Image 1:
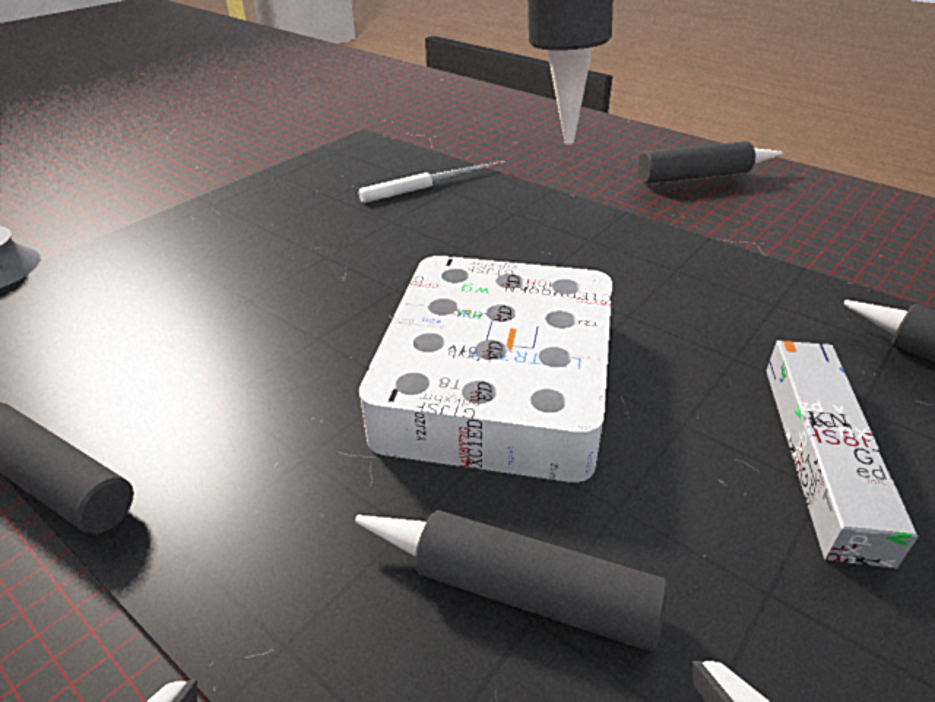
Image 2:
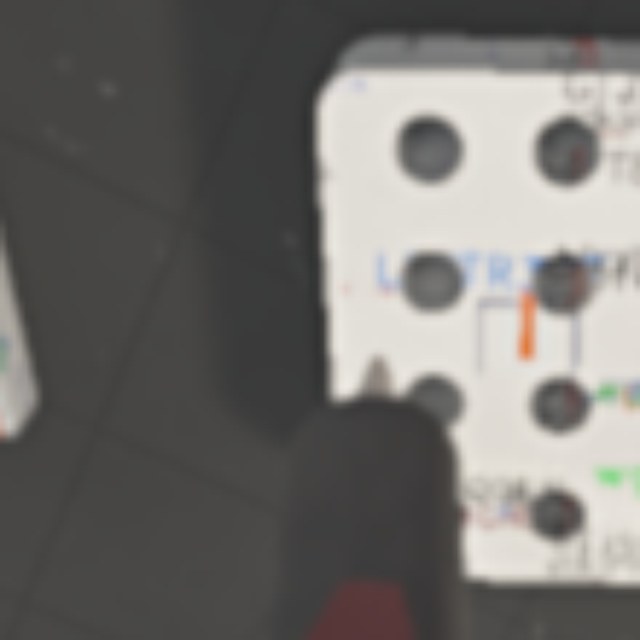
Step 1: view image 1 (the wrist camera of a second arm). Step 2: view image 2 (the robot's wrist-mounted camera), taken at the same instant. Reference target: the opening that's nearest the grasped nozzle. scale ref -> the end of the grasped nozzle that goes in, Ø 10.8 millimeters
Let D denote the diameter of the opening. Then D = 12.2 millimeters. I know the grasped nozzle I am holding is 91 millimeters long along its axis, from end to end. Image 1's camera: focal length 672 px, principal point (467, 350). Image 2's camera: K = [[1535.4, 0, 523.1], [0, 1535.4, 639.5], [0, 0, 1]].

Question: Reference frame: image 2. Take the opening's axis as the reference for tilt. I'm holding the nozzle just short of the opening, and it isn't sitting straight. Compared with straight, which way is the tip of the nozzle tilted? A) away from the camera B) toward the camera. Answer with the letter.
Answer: B
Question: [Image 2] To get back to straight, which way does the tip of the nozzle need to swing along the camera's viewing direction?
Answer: Away from the camera
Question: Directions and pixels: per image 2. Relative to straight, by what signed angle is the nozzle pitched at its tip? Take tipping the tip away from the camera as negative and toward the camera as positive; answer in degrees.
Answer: +3°
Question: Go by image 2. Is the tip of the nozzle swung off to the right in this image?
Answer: No.
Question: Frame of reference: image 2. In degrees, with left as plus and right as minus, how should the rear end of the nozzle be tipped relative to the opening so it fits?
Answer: +6°
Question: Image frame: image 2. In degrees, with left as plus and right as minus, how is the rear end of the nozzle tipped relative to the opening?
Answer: -6°
